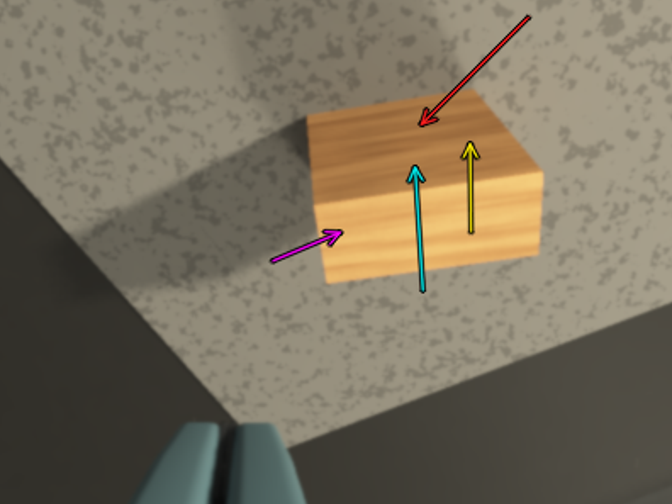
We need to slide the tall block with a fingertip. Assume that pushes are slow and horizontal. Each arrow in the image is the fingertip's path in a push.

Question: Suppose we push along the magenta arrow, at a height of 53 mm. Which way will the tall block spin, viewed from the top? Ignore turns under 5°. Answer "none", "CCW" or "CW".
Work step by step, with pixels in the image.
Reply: The push goes from (272, 261) to (339, 232).
In the image, it goes mostly right.
The center of mass is at (407, 176). Projected to the push's height, it's at (417, 200).
The push's line passes through the center of mass.
Pushing right, through the center of mass, slides it with almost no turn.
Answer: none
